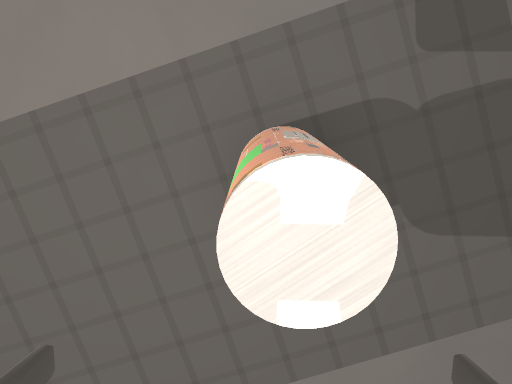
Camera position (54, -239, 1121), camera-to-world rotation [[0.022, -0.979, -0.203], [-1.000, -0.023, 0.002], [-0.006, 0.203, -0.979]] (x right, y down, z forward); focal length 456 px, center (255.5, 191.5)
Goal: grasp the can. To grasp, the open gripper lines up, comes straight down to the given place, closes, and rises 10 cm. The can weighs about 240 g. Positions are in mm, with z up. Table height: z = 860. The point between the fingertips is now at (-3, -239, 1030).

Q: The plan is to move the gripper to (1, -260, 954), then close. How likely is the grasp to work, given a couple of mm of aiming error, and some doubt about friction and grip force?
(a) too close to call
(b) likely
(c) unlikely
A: b
